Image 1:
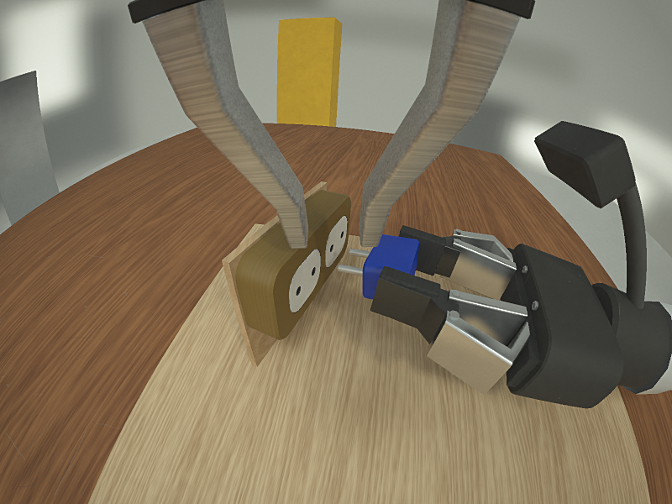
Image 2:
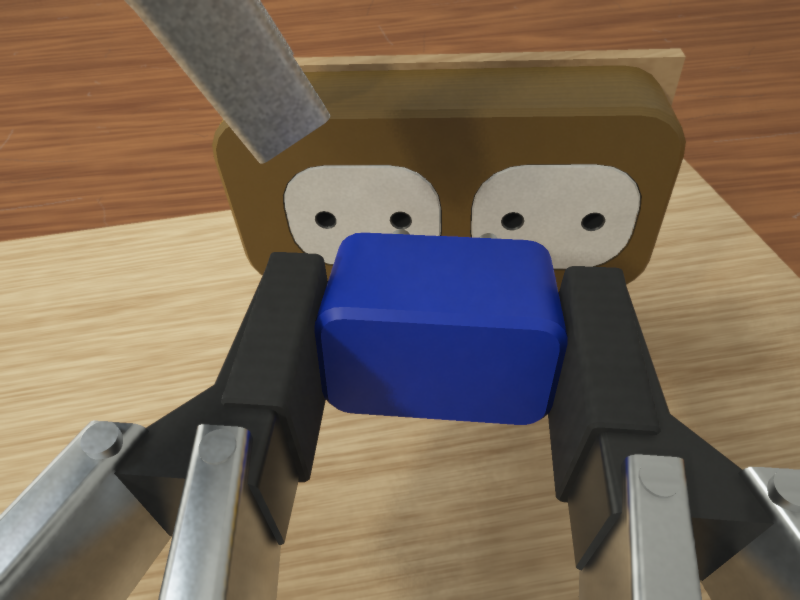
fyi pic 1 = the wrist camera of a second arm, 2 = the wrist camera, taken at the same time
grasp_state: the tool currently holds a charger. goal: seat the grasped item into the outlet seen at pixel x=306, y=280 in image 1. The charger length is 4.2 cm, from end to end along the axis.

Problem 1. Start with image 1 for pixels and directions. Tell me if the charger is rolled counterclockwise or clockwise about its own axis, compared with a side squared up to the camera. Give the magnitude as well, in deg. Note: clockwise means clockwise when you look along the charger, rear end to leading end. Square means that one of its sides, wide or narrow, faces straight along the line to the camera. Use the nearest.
Counterclockwise, 34°
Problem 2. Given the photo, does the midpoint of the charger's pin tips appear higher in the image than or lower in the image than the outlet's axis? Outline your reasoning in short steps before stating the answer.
Leading end at (344, 259), outlet at (306, 280)
Gap along the axis ≈ 15.1 mm
Pushed straight in, it lands at (321, 252)
Its miss has a component of 31.6 px toward the top of the picture
Scale that way ≈ 1.67 px/mm
Offset = 31.6 / 1.67 = 18.9 mm
Final answer: Higher
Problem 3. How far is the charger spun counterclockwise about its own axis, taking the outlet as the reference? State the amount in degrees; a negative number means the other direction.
-3
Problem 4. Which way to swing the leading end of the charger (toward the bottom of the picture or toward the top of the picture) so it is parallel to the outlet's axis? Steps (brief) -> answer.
Leading end at (344, 259)
30 mm back along its center line: (393, 267)
If it were straight, that would be at (392, 272)
The difference has a component of 4.8 px toward the top of the picture
At about 1.73 px/mm, that's 4.8 / 1.73 = 2.8 mm
Its rear end leans asin(2.8 / 30) = 5° that way, so its leading end points toward the bottom of the picture
Final answer: Up
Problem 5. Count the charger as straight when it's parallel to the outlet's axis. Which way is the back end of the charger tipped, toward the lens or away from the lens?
Toward the lens
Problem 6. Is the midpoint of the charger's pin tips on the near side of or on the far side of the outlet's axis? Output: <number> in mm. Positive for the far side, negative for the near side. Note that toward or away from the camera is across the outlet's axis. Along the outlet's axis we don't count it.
11.1
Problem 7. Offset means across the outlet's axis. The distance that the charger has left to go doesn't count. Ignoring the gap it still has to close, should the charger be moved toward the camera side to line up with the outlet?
Yes
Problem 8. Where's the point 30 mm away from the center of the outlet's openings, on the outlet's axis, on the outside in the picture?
(355, 296)
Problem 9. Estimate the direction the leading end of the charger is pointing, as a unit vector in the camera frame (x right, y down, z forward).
[-0.93, -0.15, 0.34]
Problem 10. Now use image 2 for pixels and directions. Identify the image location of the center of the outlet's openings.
(363, 220)
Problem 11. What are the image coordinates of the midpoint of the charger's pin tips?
(444, 238)
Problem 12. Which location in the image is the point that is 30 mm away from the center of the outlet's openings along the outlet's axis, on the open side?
(344, 306)
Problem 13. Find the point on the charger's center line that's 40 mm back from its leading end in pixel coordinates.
(437, 367)
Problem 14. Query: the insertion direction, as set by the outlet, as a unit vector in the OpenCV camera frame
[0.09, -0.71, 0.70]
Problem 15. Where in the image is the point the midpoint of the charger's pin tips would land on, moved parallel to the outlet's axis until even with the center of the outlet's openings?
(446, 198)
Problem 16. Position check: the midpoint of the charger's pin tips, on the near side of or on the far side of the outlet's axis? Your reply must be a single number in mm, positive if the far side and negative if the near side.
-10.1
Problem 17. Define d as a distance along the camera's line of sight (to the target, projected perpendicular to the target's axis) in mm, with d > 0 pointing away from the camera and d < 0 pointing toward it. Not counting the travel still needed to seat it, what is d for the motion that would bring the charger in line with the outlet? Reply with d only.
10.1
